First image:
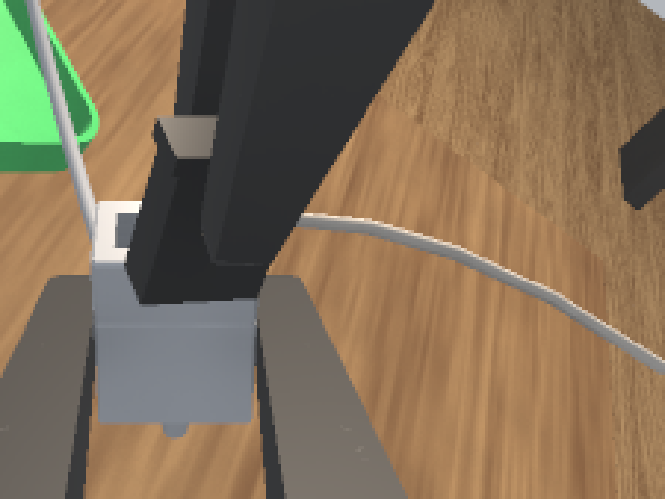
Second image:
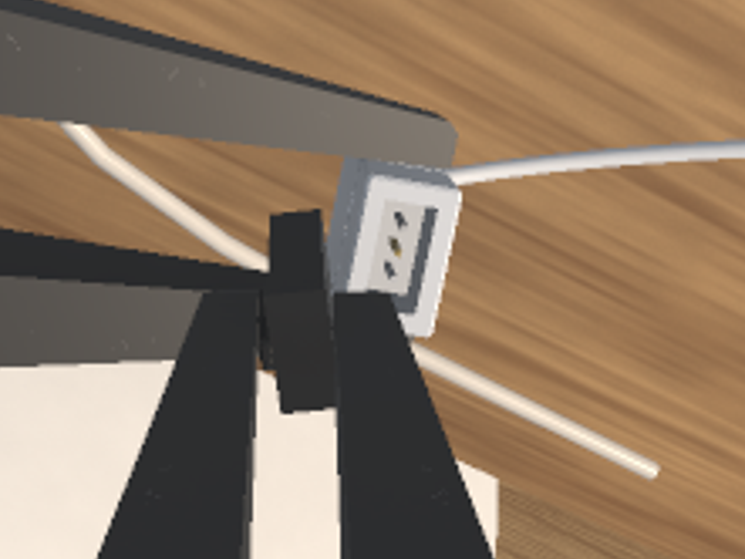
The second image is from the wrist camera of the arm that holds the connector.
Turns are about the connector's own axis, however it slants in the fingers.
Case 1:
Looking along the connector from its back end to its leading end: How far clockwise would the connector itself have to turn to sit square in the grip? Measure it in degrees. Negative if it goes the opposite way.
7

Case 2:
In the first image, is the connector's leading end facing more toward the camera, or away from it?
Away

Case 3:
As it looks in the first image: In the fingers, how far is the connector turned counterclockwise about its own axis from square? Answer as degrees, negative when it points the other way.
7

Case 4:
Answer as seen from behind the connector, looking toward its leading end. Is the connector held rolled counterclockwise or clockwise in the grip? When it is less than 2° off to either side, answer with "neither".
Counterclockwise
